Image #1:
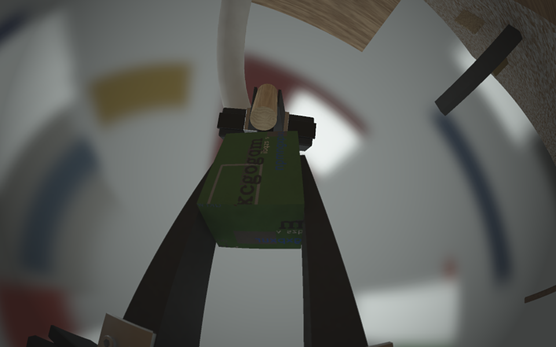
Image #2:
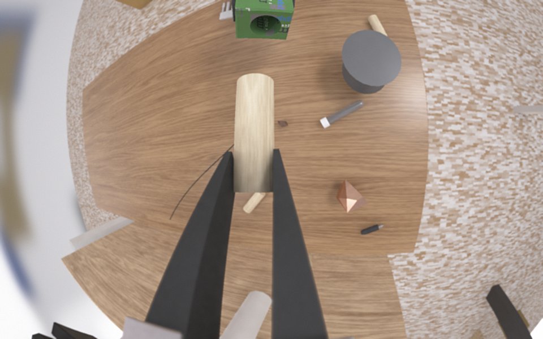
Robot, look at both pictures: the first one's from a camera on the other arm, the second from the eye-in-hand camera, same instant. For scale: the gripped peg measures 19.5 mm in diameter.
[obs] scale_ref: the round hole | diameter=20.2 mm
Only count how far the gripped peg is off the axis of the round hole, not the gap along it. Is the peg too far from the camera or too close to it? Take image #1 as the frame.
Too far from the camera, by 2.7 mm.
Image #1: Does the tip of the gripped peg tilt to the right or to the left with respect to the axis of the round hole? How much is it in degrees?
right, 1 degree
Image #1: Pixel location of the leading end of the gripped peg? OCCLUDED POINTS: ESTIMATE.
(263, 118)
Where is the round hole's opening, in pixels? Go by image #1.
(267, 153)
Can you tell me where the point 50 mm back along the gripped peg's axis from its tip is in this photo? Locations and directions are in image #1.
(266, 95)
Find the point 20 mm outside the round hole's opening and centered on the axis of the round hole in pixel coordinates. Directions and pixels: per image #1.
(269, 135)
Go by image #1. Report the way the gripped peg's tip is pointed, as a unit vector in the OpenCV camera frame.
[0.00, 0.66, -0.75]
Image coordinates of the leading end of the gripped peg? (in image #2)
(255, 82)
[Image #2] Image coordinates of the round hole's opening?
(265, 26)
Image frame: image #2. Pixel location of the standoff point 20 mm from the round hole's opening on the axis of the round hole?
(266, 47)
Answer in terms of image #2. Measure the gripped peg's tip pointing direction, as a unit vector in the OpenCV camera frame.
[0.00, -1.00, 0.08]
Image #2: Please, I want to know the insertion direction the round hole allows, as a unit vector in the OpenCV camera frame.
[-0.03, -0.99, 0.10]
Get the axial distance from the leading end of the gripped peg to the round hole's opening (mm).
46.4 mm
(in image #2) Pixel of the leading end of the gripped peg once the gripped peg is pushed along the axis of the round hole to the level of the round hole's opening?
(255, 24)
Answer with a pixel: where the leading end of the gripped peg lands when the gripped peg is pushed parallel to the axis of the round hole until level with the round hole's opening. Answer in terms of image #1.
(255, 156)
